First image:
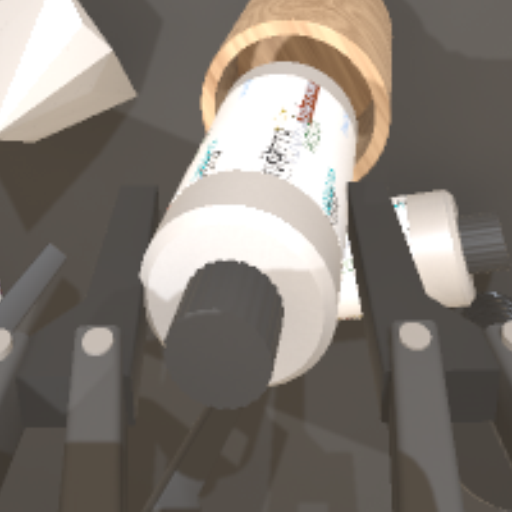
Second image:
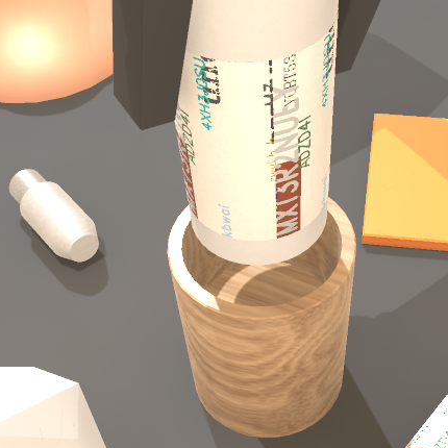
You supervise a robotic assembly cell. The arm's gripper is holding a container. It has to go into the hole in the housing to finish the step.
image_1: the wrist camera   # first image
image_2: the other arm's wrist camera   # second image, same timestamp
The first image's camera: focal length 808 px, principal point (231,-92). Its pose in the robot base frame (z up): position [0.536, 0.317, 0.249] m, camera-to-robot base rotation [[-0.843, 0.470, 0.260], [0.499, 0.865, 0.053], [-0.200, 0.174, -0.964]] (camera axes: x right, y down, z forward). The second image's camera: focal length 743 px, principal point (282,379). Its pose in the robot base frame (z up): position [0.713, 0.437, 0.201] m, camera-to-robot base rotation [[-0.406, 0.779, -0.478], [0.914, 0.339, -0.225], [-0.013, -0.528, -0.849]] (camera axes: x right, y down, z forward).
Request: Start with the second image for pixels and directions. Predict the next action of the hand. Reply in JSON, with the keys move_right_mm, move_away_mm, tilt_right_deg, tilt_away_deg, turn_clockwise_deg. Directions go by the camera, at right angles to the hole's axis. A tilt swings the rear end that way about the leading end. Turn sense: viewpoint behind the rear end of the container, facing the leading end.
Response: {"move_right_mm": 0.3, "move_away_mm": -0.5, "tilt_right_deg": 0, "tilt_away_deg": 0, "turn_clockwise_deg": 0}
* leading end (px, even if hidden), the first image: (289,123)
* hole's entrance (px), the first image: (293,111)
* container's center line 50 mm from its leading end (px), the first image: (252,242)
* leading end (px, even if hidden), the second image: (259,218)
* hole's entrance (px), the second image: (261,242)
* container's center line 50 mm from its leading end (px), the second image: (248,26)
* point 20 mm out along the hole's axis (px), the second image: (258,182)
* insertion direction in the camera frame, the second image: [0.01, 0.53, 0.85]
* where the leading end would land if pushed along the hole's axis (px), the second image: (260,241)
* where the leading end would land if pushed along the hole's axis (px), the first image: (293,109)
